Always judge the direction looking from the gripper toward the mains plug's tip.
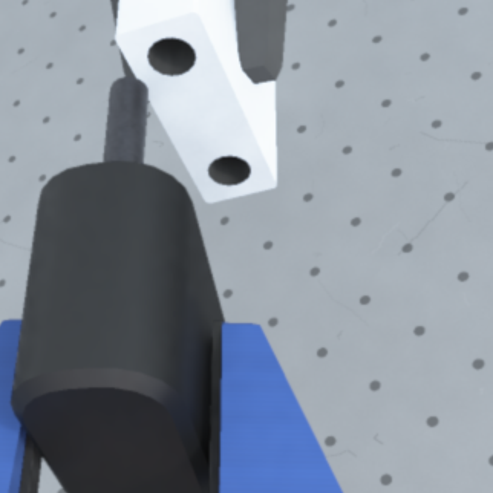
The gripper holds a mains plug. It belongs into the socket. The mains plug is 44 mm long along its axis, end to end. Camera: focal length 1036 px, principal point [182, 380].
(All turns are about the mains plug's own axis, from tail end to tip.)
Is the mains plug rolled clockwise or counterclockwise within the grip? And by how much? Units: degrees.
10 deg counterclockwise
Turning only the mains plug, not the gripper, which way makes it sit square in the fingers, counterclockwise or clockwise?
Clockwise
